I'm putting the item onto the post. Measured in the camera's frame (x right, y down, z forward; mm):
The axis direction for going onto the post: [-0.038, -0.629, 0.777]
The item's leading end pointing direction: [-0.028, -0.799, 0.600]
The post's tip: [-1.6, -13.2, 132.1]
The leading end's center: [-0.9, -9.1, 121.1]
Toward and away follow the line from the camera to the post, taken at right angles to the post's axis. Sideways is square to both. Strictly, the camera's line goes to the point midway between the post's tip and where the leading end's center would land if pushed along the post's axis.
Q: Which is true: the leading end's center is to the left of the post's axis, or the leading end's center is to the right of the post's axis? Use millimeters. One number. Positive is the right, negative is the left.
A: 0.4
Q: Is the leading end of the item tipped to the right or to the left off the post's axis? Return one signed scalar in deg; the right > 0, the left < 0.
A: 1
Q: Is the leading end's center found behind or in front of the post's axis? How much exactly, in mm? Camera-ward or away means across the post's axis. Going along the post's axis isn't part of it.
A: In front, 3.7 mm
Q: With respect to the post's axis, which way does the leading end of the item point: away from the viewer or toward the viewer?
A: Toward
